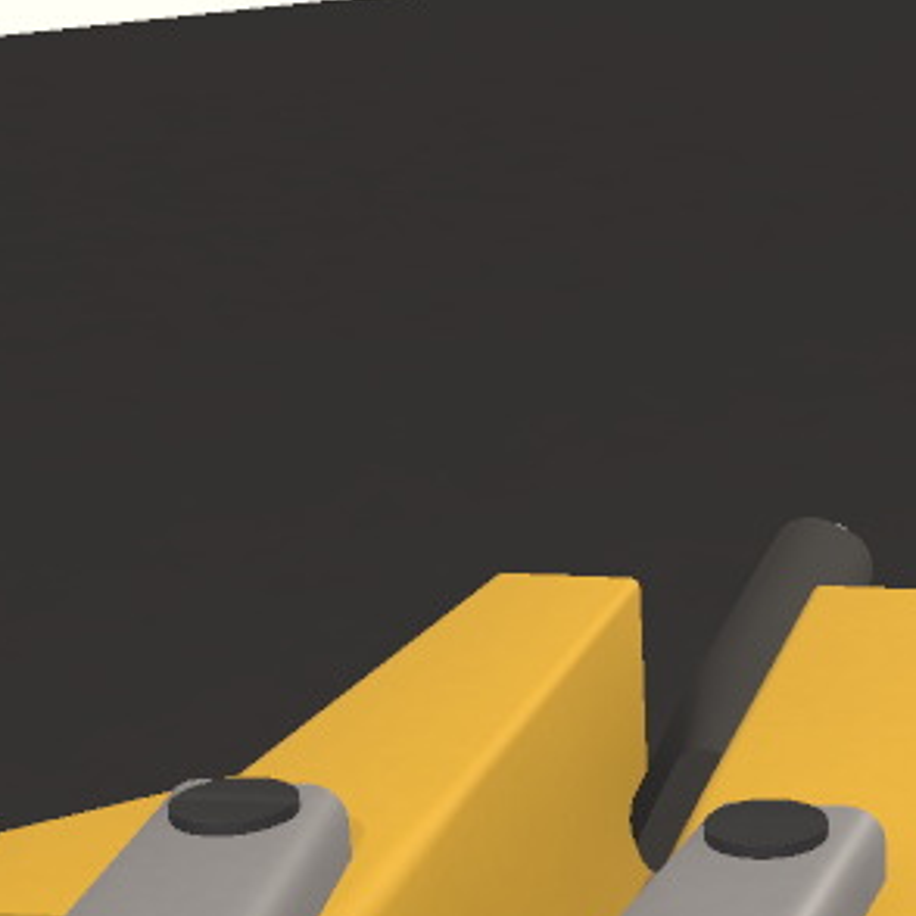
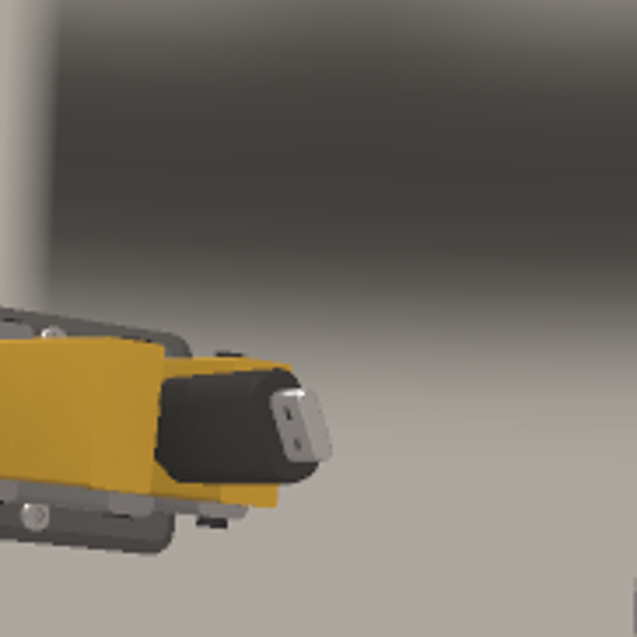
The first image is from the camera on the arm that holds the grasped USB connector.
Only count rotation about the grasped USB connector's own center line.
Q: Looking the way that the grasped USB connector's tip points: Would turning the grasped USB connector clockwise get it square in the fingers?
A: No
